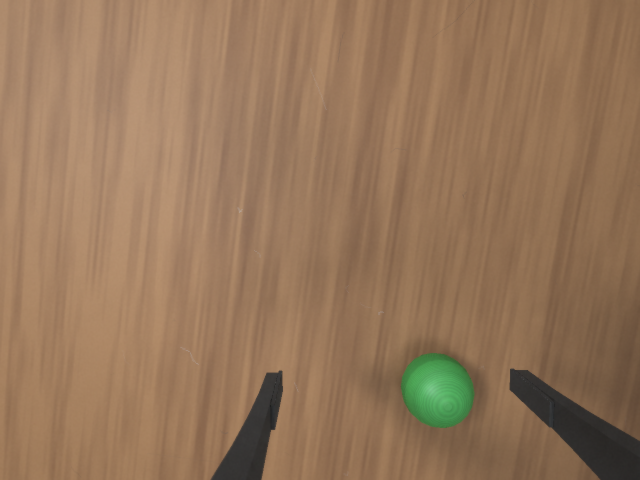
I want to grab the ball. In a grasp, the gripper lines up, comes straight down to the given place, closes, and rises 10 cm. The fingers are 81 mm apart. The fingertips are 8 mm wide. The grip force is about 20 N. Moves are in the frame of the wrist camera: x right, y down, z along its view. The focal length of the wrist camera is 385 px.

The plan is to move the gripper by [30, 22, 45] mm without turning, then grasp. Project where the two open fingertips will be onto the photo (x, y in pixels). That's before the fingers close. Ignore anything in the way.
[356, 392] and [526, 391]

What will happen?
It's held firmly, and lifts cleanly.

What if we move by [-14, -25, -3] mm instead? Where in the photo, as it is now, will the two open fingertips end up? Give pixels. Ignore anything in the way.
[242, 313] and [474, 311]

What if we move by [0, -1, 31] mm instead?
[289, 352] and [475, 350]
